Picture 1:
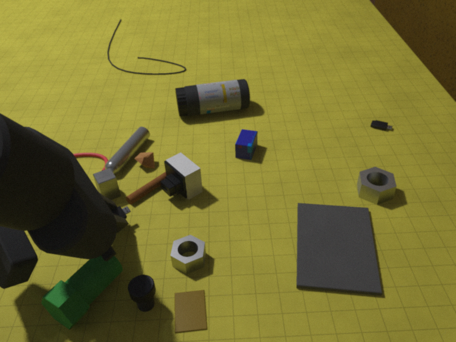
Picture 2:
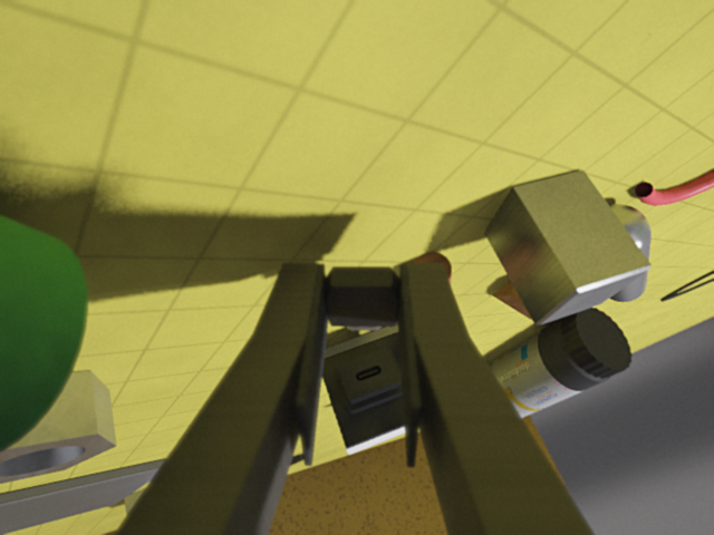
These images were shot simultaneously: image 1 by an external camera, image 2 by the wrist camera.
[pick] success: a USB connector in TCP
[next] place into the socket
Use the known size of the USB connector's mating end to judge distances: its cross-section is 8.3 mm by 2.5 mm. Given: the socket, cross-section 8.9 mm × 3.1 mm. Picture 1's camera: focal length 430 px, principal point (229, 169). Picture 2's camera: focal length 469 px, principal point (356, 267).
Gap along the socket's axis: 47.6 mm
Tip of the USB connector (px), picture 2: (363, 325)
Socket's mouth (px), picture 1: (165, 189)
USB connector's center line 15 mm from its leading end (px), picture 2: (362, 303)
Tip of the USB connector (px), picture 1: (129, 209)
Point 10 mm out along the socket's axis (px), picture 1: (157, 192)
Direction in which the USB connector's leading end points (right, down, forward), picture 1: [0.78, -0.42, 0.46]
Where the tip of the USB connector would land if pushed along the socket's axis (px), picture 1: (165, 189)
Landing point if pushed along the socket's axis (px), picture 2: (367, 371)
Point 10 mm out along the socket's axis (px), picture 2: (368, 365)
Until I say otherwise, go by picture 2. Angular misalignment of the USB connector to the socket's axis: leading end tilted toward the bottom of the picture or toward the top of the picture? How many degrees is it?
0°
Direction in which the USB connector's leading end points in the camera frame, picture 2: [0.03, 0.44, 0.90]
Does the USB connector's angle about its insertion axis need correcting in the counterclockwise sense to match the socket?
Yes.
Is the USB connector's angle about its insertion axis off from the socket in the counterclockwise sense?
No.
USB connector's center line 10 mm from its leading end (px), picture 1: (120, 213)
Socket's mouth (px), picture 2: (368, 373)
